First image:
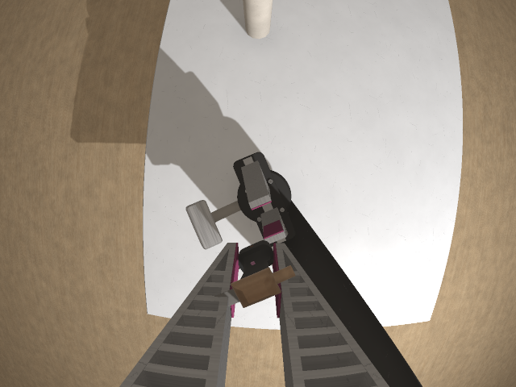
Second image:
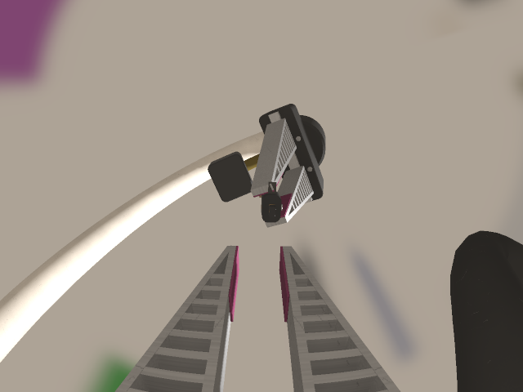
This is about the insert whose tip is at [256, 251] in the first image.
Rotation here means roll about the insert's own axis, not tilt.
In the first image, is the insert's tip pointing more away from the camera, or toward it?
Away

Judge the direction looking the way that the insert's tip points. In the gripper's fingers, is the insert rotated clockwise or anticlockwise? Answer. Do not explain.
Anticlockwise

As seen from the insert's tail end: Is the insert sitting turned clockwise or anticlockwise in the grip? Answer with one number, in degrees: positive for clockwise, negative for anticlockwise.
-25.1

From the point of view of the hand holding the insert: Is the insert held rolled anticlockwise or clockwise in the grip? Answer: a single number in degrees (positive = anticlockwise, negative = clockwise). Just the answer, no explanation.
+25.1
